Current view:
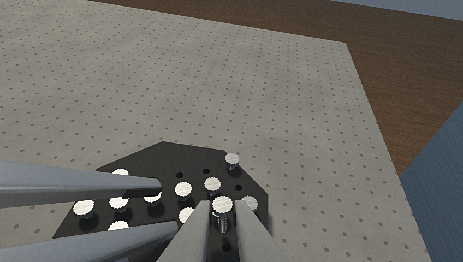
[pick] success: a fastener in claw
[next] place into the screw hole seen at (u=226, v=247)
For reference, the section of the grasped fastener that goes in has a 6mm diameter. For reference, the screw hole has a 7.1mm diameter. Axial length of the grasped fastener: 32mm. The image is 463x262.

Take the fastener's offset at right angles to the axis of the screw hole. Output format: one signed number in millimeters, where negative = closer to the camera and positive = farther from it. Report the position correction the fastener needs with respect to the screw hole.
-9
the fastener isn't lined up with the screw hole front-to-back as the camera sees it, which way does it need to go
forward, toward the camera
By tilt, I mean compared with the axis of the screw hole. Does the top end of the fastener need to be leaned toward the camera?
Yes
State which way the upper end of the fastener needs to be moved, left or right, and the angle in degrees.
Right, 5 degrees
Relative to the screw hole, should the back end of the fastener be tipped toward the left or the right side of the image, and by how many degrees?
Toward the right side, 5 degrees
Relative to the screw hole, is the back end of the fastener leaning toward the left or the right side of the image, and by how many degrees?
Toward the left side, 5 degrees
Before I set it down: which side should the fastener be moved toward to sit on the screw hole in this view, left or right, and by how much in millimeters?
Right, 5 millimeters
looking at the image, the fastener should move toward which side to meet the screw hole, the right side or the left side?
the right side
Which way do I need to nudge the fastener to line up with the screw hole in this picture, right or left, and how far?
Right, 5 mm
